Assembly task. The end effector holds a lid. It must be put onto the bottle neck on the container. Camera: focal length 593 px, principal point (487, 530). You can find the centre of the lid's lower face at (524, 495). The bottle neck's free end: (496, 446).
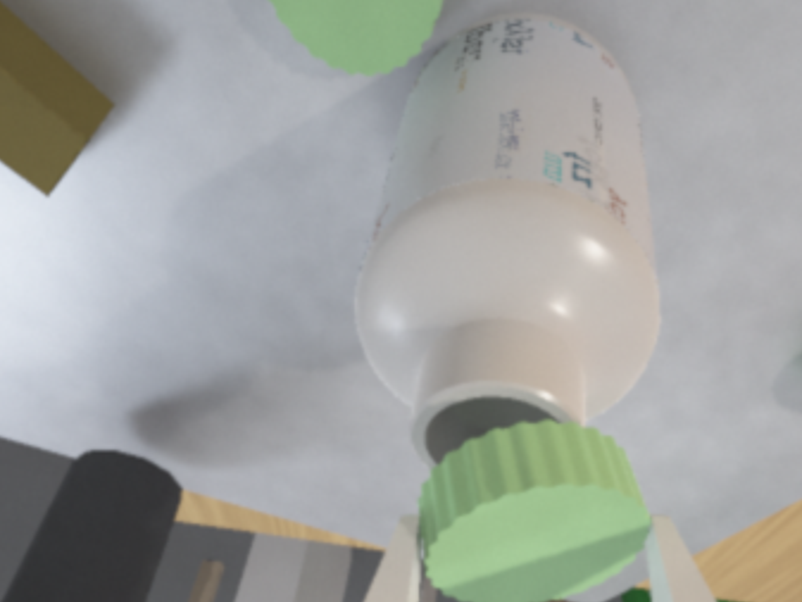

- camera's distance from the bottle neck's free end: 12.5 cm
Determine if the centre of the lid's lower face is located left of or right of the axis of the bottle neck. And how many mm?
6 mm right
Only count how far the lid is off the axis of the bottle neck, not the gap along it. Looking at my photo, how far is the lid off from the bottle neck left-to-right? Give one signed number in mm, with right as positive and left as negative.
+6 mm
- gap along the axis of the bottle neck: 11 mm
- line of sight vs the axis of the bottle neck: 52°
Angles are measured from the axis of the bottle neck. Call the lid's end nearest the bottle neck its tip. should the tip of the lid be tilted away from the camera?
no
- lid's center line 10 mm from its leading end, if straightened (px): (522, 539)
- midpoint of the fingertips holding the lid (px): (534, 519)
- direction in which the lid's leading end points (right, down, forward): [-0.15, -0.83, 0.54]
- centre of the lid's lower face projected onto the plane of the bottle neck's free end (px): (526, 450)
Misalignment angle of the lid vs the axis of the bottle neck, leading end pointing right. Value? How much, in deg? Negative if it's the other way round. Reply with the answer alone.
-13
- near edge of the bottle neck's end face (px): (497, 386)
